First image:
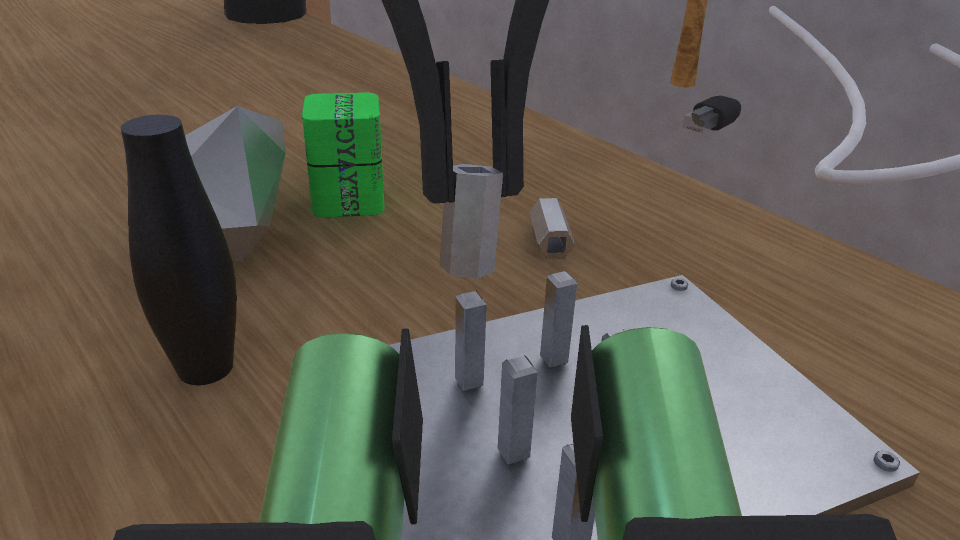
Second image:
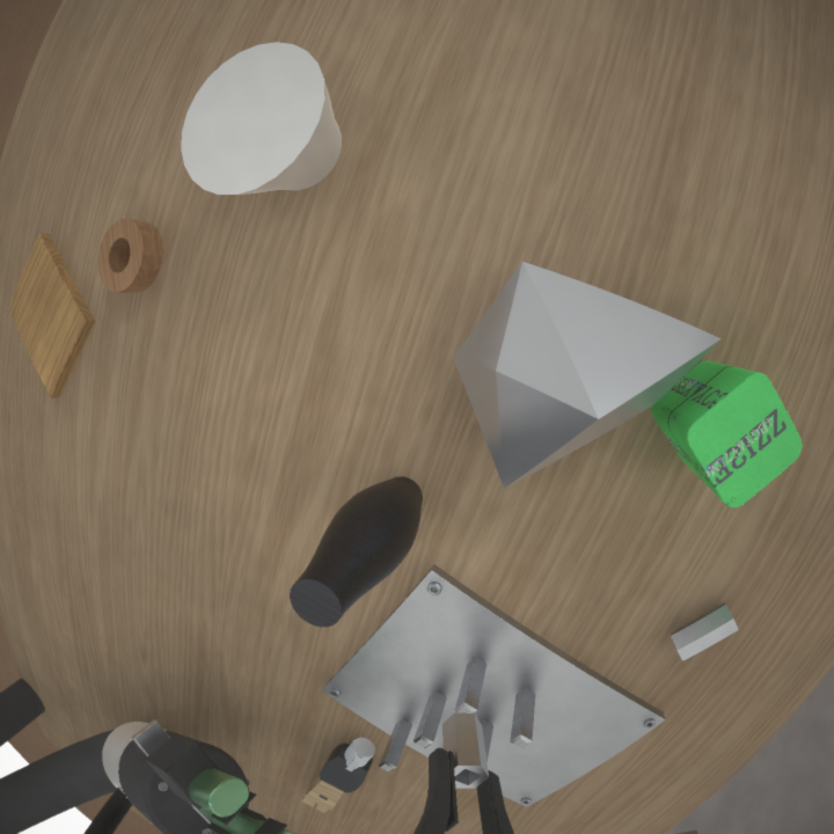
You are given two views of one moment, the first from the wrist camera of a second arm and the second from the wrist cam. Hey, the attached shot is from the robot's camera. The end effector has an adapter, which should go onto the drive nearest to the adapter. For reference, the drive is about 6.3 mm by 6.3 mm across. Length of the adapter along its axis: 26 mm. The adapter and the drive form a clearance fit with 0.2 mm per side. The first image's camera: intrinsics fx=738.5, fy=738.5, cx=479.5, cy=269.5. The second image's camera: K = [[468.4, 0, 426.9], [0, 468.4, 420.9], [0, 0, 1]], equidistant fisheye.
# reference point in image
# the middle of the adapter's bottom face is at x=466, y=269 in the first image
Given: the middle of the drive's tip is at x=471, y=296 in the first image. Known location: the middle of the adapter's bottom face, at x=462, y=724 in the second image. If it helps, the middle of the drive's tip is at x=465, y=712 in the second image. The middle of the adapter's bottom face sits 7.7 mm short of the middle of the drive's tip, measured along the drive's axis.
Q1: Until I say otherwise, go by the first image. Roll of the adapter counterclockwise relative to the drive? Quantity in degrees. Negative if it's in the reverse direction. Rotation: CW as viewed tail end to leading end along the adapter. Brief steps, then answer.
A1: Across its leading end, its midline runs from x=444, y=271 to x=488, y=268
Matched to the drive, that would run from x=444, y=271 to x=488, y=268
So it's rolled about 0°
So: 0
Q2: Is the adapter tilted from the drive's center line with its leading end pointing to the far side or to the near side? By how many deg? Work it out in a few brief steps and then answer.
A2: If it were straight, the adapter would be seen about 58° from end-on
It's seen about 71° from end-on
Its tail end leans 71 - 58 = 13° to the far side, so its leading end points to the near side
So: Near side, 13°
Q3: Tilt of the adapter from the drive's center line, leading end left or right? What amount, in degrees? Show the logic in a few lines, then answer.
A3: Leading end at x=466, y=269
20 mm back along its center line: x=472, y=192
If it were straight, that would be at x=467, y=199
The difference has a component of 4.6 px right
At about 4.13 px/mm, that's 4.6 / 4.13 = 1.1 mm
Its tail end leans asin(1.1 / 20) = 3° that way, so its leading end points left
So: Left, 3°
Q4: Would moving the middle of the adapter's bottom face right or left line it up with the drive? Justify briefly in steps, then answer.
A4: Leading end at x=466, y=269, drive at x=471, y=296
Gap along the axis ≈ 7.7 mm
Pushed straight on, it lands at x=466, y=294
Its miss has a component of 5.1 px left
Scale that way ≈ 3.86 px/mm
Offset = 5.1 / 3.86 = 1.3 mm
So: Right
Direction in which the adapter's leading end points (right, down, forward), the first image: [-0.08, 0.94, 0.33]
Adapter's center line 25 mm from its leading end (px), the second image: x=466, y=775
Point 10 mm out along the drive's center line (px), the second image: x=460, y=731
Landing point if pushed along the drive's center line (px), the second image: x=465, y=709
